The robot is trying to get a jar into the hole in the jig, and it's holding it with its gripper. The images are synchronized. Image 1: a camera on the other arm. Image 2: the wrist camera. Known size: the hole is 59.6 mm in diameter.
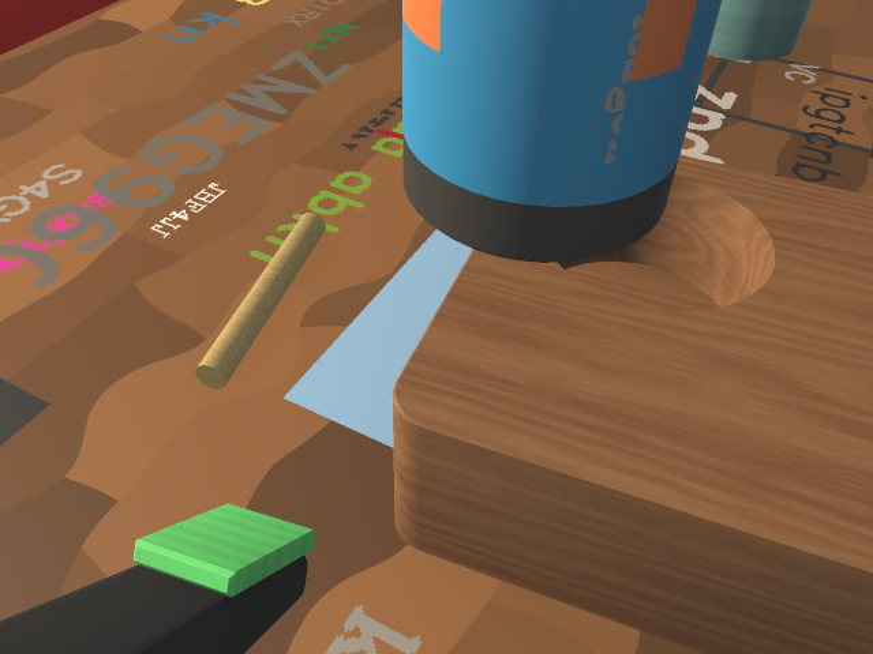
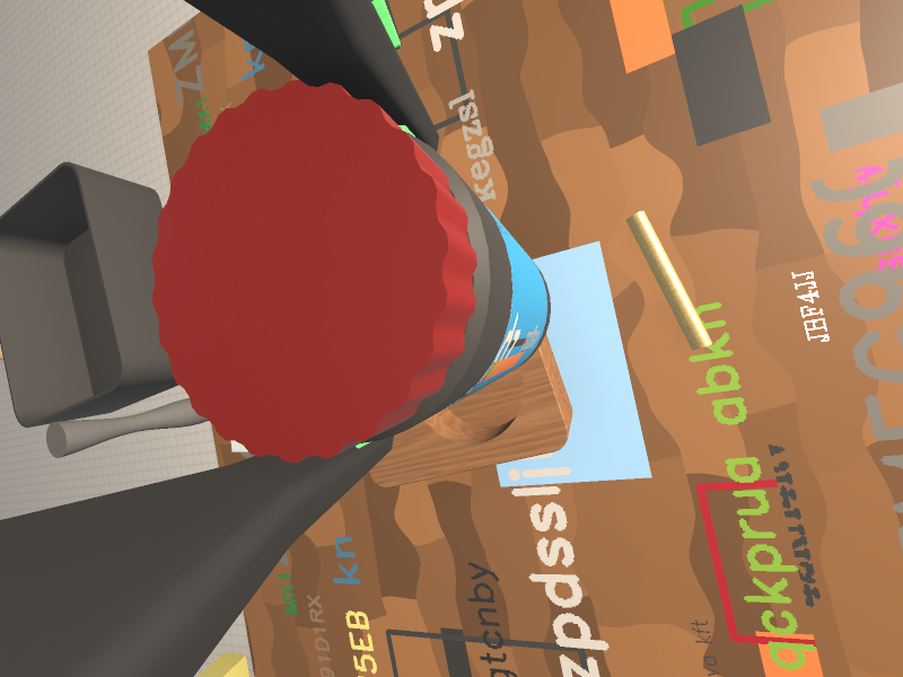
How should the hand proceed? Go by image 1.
Shift the jar 30.2 mm right and 26.0 mm away from the camera. Then push it straight in.
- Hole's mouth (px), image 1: (655, 233)
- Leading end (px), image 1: (532, 186)
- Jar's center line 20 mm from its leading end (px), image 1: (543, 103)
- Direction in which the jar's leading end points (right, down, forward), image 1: [-0.03, 0.72, 0.69]
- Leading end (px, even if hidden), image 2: (481, 309)
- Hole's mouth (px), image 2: (464, 385)
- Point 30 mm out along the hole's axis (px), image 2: (441, 395)
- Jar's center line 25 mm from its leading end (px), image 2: (462, 306)
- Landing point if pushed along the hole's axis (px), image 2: (495, 312)
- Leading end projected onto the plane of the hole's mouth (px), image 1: (521, 273)
